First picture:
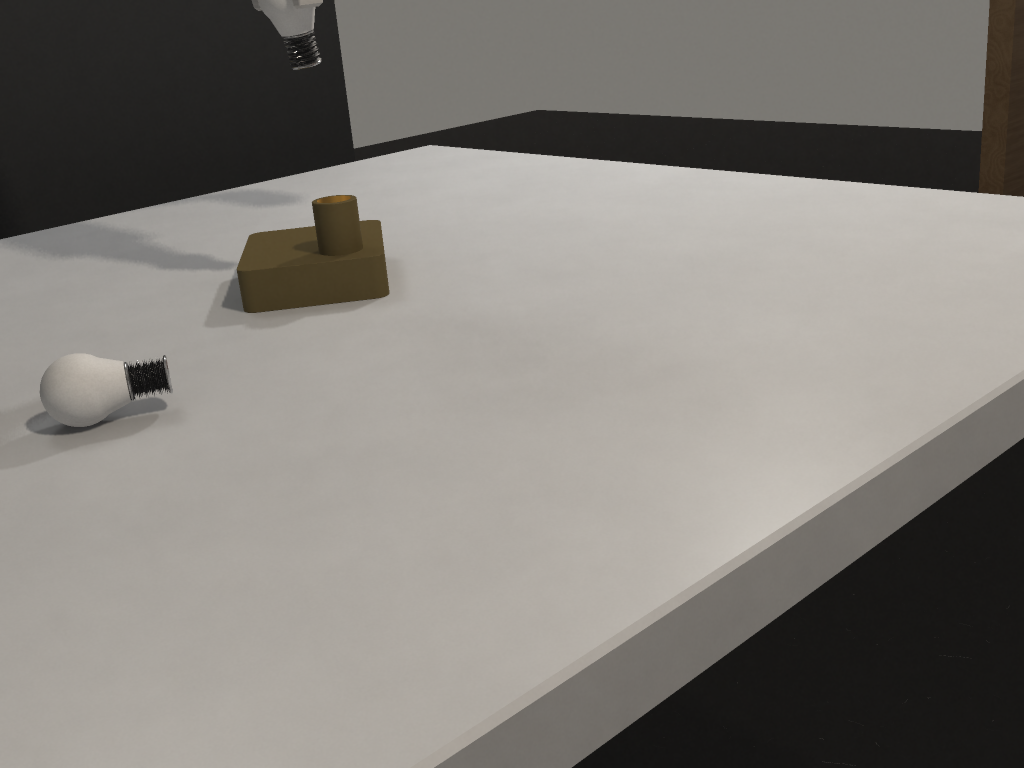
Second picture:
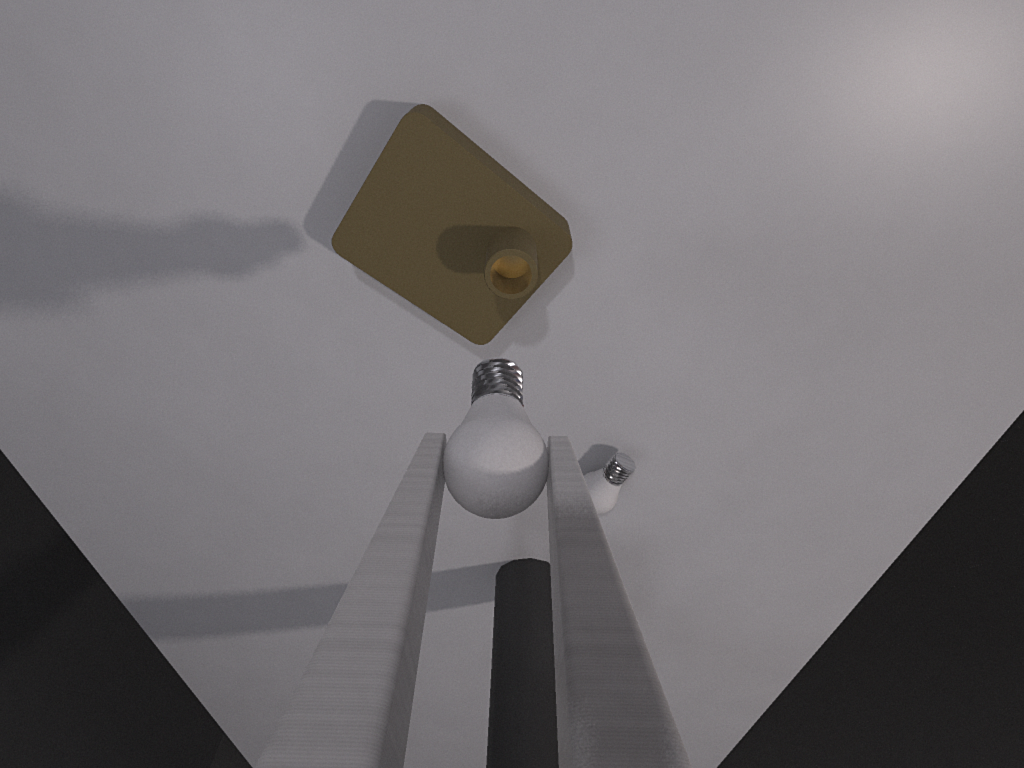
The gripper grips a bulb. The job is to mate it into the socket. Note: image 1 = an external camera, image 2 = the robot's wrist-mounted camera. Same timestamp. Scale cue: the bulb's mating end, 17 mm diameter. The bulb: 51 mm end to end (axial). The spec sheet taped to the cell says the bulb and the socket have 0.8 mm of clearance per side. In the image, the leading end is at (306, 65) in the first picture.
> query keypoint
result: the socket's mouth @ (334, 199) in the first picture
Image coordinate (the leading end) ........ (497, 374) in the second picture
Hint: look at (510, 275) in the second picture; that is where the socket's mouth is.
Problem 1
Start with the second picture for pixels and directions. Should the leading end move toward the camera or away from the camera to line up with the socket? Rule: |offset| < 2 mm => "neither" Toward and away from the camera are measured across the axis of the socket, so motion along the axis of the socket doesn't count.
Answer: Toward
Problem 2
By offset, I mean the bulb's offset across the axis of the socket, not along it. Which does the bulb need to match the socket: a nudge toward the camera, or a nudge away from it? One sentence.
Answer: It needs a nudge toward the camera.
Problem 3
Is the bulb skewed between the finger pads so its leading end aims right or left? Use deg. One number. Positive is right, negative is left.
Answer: -1
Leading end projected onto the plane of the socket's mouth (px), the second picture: (503, 281)
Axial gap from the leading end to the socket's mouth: 70.6 mm
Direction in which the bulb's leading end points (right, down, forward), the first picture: [0.18, 0.86, 0.47]
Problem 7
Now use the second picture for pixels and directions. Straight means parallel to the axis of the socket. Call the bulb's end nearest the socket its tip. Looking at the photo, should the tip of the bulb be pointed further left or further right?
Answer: It should be pointed further right.
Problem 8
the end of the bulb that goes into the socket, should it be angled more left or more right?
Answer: right
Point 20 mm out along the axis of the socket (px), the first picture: (328, 162)
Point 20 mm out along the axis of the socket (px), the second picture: (510, 295)
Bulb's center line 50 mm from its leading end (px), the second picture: (495, 508)
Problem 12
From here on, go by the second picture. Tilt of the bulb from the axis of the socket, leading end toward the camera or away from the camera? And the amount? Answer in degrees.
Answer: Toward, 10°
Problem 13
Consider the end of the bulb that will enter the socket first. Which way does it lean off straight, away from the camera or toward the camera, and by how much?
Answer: Toward the camera, 10°
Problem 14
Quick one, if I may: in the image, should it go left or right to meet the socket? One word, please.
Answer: right
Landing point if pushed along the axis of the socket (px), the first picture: (325, 200)
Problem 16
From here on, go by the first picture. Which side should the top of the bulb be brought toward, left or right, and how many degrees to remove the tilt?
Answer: Right, 7°
